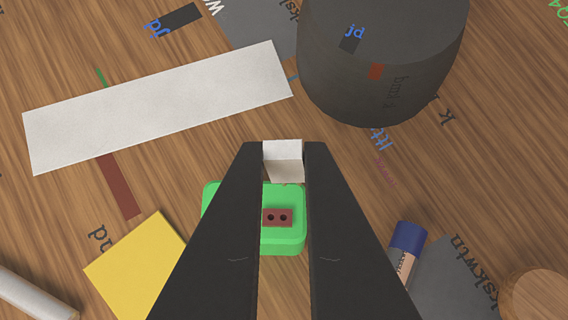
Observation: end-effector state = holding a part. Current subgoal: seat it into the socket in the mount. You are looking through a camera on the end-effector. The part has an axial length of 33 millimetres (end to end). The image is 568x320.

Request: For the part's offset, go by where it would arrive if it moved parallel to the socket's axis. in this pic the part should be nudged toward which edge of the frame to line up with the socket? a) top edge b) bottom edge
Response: b

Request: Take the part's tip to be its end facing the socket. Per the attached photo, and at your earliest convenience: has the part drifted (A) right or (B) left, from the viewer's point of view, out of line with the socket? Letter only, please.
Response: A

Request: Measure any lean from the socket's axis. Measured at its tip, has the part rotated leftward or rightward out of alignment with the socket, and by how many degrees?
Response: Rightward, 5°

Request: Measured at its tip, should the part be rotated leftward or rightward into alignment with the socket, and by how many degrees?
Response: Leftward, 5°
